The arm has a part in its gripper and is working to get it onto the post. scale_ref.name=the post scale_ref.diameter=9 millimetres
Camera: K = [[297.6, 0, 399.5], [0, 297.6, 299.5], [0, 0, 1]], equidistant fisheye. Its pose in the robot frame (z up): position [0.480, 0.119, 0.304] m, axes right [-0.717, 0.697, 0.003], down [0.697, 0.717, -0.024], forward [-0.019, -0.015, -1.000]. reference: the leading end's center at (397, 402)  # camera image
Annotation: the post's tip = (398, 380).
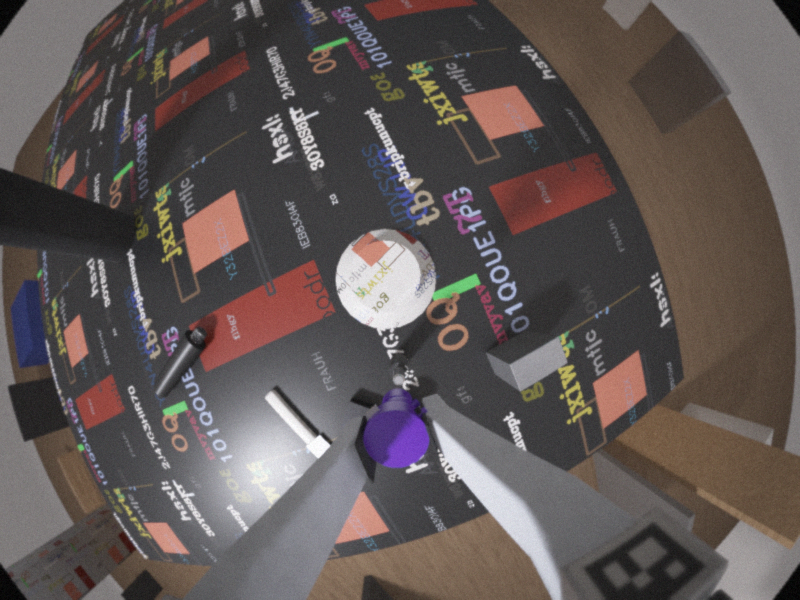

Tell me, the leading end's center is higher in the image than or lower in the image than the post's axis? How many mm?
3 mm higher
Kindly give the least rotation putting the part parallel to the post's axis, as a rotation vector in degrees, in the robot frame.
[-1, 1, 0]
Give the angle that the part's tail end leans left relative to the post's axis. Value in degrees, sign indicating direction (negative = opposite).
0
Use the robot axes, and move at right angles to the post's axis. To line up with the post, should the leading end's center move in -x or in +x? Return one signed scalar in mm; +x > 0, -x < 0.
1
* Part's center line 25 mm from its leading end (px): (397, 417)
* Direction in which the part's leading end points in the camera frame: [0.00, 0.05, 1.00]
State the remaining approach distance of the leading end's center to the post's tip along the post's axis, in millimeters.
Unclear from nearly end-on: about 47 to 71 mm. A side view would settle it.
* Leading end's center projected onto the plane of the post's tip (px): (398, 376)
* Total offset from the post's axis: 3 mm
